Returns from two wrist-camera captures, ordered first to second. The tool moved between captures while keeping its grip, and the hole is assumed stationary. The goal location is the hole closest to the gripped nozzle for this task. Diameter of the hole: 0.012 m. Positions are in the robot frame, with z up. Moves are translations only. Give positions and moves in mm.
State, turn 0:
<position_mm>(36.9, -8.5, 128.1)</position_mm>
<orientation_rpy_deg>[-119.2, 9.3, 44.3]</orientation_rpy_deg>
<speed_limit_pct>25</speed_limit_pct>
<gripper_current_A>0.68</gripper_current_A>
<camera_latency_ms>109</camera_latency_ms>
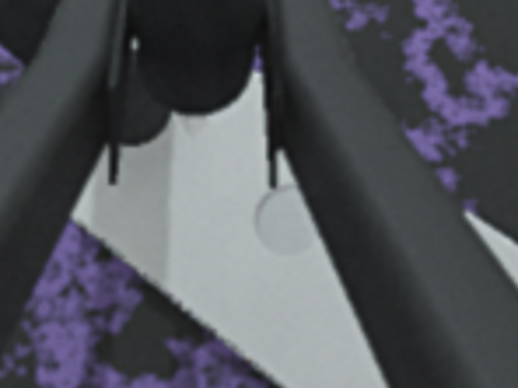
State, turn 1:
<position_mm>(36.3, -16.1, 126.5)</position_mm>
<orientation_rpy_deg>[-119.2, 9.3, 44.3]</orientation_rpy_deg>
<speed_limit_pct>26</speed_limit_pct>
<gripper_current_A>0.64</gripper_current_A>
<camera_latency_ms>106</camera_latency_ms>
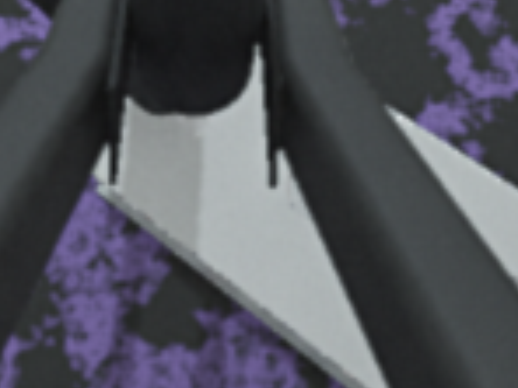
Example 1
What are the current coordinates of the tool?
(36.3, -16.1, 126.5)
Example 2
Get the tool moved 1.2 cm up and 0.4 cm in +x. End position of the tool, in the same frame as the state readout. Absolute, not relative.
(40.3, -16.1, 138.5)
